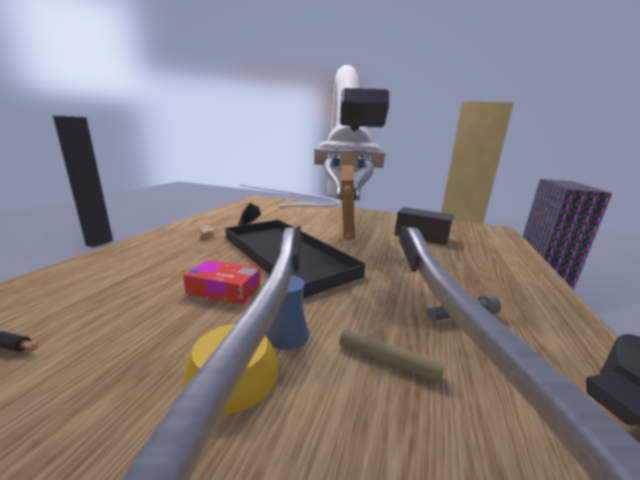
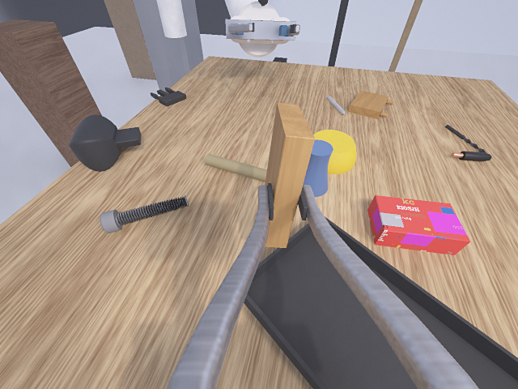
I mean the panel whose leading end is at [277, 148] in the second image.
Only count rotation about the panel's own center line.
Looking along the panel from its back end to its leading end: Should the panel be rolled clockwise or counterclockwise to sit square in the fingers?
Counterclockwise

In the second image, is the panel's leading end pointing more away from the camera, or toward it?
Away

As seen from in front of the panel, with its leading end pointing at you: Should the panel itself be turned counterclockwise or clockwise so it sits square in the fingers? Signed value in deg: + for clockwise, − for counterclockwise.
6.1

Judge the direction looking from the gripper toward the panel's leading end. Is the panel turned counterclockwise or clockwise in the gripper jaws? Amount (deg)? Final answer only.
Clockwise, 6.1°
